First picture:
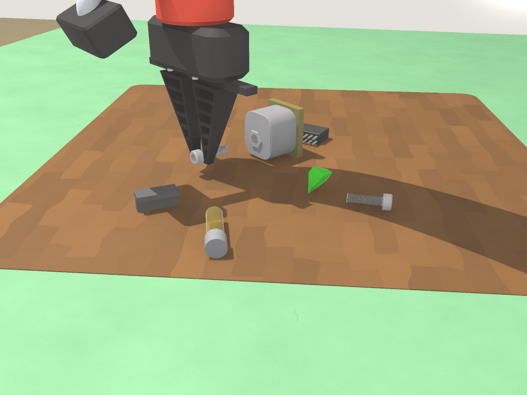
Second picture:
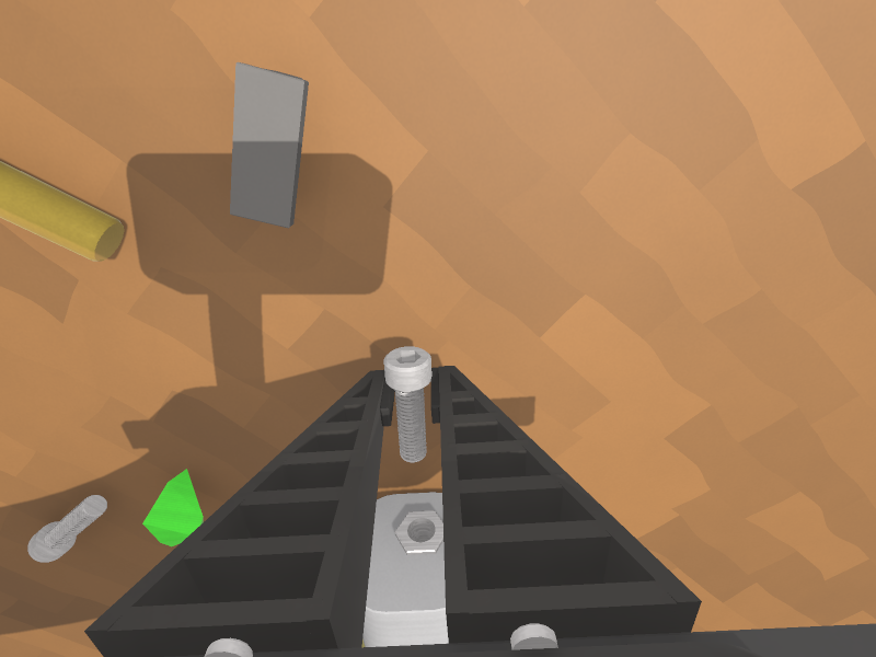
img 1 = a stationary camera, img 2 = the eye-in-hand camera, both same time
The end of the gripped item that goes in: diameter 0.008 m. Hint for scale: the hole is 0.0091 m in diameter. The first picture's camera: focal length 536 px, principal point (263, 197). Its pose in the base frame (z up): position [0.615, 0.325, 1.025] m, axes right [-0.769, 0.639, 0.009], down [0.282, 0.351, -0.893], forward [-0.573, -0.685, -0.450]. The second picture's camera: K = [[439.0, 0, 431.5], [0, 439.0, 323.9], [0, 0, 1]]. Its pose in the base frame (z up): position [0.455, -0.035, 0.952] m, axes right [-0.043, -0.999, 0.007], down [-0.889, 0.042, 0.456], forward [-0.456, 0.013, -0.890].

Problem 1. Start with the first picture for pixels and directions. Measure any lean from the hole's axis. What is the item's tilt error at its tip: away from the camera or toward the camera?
The tip is off by 2° toward the camera.
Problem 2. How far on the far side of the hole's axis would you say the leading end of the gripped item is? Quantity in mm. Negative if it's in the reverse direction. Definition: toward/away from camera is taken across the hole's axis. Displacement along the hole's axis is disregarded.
0.5
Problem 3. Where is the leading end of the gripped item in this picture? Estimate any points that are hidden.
(226, 149)
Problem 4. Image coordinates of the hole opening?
(254, 139)
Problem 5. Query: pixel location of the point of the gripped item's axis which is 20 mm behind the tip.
(206, 154)
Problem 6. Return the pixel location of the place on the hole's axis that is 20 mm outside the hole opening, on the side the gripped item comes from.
(236, 144)
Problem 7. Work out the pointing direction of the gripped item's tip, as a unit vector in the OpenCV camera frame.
[0.78, -0.28, 0.56]
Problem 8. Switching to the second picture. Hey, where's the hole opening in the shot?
(421, 529)
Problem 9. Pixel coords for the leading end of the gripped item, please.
(413, 453)
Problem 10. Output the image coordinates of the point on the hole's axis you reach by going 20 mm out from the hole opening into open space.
(416, 485)
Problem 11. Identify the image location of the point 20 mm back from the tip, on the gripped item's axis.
(409, 398)
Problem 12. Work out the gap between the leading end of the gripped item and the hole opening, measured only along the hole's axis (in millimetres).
31.7
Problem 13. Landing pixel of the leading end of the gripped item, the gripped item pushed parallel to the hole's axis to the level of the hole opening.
(421, 526)
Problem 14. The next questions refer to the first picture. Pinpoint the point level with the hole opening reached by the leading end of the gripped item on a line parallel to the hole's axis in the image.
(254, 140)
